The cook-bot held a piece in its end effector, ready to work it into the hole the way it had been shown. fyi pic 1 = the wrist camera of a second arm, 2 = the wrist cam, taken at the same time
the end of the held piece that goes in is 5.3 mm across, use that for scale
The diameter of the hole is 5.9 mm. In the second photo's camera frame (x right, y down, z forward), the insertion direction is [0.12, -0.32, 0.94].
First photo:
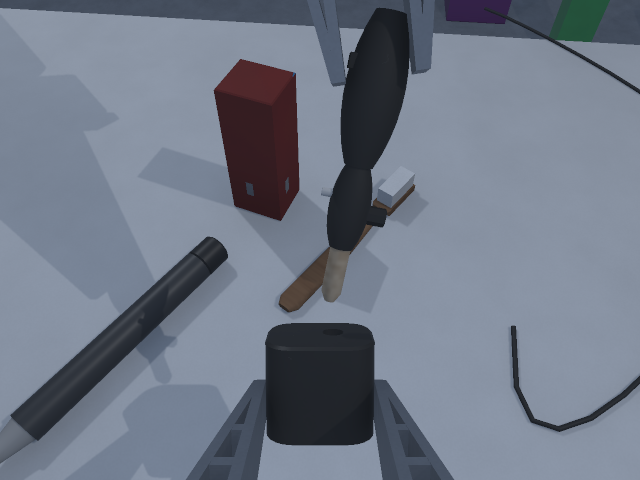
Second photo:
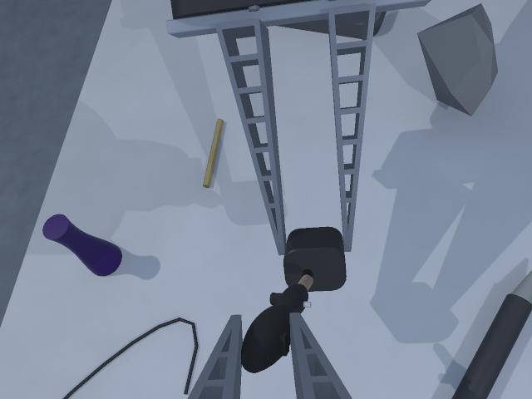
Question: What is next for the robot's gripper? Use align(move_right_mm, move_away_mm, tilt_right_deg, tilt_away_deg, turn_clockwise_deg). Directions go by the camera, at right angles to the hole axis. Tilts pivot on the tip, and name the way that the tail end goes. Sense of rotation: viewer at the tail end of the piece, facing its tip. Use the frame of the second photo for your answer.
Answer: align(-0.6, 3.3, 12, 7, 0)
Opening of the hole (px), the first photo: (333, 332)
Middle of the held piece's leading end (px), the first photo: (329, 300)
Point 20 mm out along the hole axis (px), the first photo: (333, 260)
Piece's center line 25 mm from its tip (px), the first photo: (348, 210)
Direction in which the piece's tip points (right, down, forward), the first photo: [-0.19, 0.94, 0.28]
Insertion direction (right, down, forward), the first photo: [0.00, 0.99, 0.13]
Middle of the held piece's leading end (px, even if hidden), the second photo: (308, 278)
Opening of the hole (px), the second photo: (307, 274)
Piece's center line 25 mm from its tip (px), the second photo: (293, 300)
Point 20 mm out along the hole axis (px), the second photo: (305, 296)
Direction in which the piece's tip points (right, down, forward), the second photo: [0.32, -0.17, 0.93]
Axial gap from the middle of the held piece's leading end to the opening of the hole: 10 mm
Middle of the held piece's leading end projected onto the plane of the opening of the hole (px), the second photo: (309, 268)
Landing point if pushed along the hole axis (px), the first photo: (329, 335)
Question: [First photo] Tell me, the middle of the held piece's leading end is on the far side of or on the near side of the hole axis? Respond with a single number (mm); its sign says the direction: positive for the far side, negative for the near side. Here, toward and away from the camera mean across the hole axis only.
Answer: -3
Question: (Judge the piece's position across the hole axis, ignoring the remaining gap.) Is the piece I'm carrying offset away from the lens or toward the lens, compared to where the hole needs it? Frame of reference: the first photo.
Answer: It's offset toward the lens.
